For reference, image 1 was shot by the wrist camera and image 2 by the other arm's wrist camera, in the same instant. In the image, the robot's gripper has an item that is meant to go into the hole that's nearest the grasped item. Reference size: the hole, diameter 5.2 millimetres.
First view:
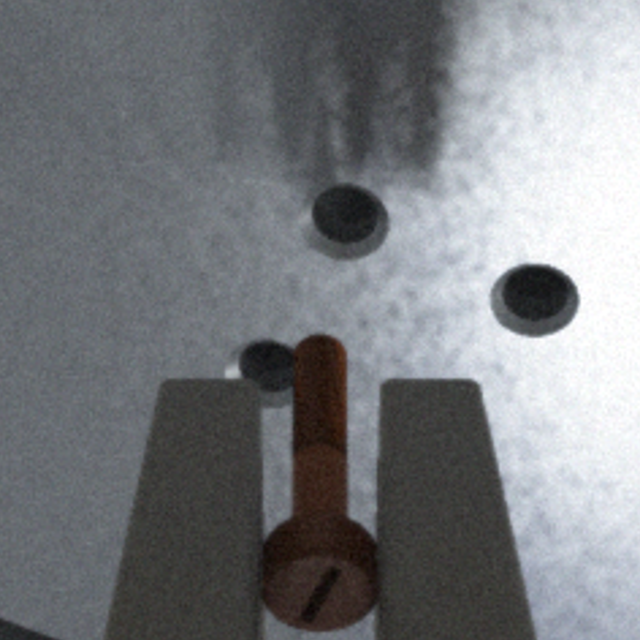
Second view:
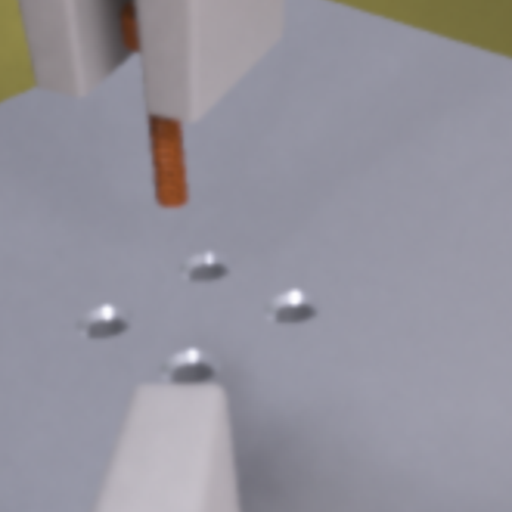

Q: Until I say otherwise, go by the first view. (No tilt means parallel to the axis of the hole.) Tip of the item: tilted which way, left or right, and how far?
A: 7° to the left
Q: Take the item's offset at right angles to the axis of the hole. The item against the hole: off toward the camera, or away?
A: away
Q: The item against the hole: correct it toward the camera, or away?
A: toward the camera
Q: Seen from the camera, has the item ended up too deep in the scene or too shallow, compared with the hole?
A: Too deep
